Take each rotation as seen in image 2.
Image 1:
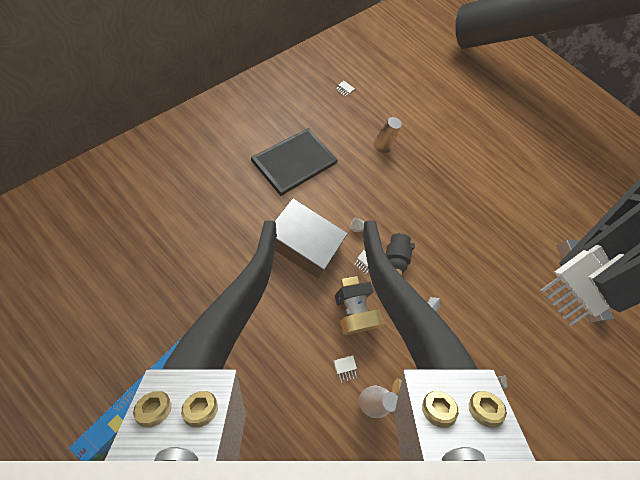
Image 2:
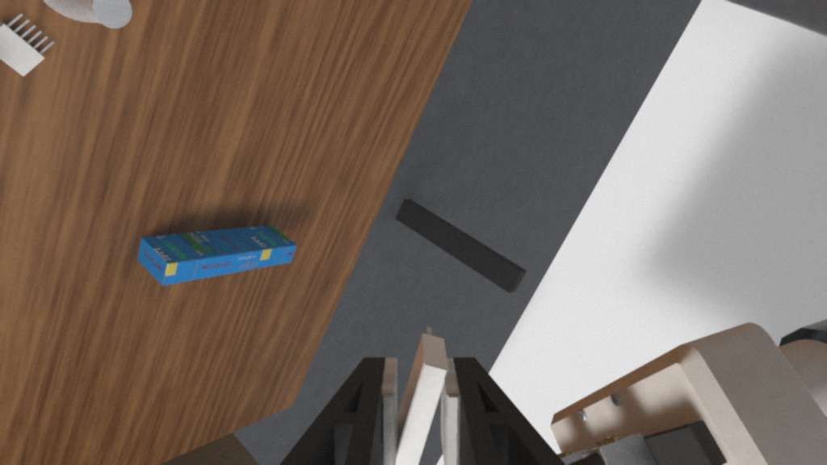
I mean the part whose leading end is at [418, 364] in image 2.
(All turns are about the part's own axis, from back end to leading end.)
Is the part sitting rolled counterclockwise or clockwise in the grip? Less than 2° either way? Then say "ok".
Clockwise
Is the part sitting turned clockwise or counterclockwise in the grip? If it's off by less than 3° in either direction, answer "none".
Clockwise
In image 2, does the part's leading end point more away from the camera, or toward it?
Away
